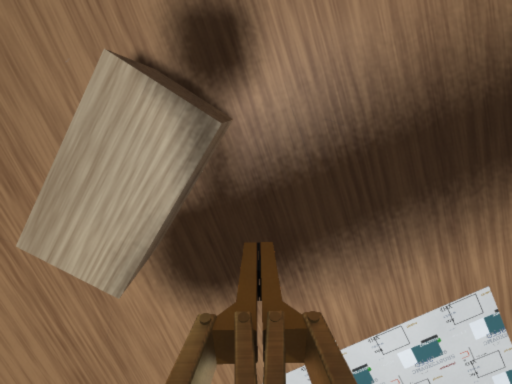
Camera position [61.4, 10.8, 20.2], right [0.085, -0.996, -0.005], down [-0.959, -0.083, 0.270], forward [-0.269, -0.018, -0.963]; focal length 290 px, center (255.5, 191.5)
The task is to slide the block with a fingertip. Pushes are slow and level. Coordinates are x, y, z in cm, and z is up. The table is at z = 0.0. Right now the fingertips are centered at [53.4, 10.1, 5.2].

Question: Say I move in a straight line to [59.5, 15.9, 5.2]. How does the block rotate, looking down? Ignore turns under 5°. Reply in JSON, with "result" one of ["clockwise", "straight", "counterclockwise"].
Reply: {"result": "counterclockwise"}

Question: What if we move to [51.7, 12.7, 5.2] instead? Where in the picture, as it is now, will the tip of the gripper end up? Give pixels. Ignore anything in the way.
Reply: [211, 278]
